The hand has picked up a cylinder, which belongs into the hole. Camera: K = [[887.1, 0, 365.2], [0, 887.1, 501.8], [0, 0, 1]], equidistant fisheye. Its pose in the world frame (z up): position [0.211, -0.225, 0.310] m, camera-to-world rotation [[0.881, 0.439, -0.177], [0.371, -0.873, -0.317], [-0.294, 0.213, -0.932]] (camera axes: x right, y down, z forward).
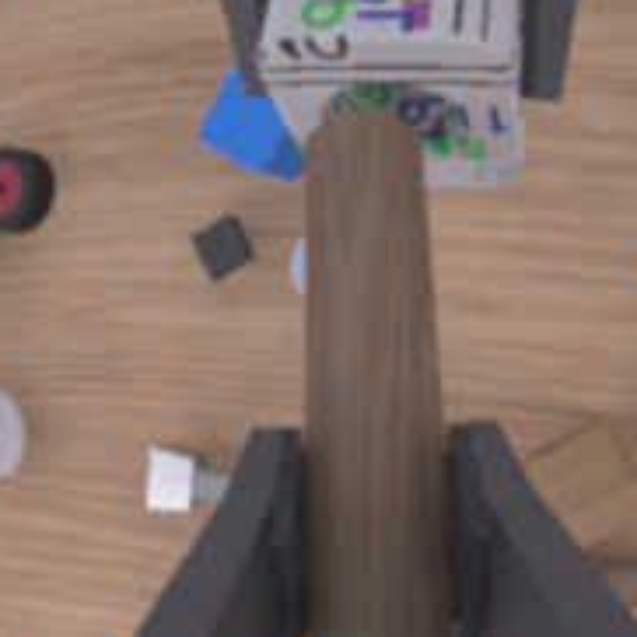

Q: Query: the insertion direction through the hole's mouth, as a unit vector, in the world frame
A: [-0.34, 0.87, -0.36]
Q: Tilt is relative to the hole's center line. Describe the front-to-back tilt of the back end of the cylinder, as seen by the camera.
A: Leaning toward the camera
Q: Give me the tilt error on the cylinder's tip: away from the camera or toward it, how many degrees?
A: Away from the camera, 9°
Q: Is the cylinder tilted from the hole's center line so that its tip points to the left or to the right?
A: Left
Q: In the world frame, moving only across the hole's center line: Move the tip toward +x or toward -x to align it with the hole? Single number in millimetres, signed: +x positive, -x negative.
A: 3.8
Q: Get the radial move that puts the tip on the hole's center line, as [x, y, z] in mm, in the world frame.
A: [3.8, 0.1, -3.5]
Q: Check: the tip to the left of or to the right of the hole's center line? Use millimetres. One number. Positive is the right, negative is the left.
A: -4.6
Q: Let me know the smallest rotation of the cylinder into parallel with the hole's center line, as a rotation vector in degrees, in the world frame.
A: [7, -2, -10]
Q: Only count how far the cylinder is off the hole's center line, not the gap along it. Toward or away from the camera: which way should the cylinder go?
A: Away from the camera
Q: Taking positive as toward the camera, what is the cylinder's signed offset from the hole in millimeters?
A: +2.4 mm
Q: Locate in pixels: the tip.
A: (363, 141)
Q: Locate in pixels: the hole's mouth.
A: (395, 124)
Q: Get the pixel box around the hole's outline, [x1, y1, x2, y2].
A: [332, 89, 458, 156]
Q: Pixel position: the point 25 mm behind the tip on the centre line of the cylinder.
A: (368, 276)
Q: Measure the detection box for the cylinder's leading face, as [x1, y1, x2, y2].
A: [313, 110, 412, 170]
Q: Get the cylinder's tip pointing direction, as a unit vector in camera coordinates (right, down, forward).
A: [-0.03, -0.96, 0.27]
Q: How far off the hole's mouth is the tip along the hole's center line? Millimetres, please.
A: 5.5 mm
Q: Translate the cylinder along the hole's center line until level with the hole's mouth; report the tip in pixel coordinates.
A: (367, 113)
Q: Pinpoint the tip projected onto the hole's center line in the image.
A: (391, 153)
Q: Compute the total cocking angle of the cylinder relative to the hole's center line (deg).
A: 13
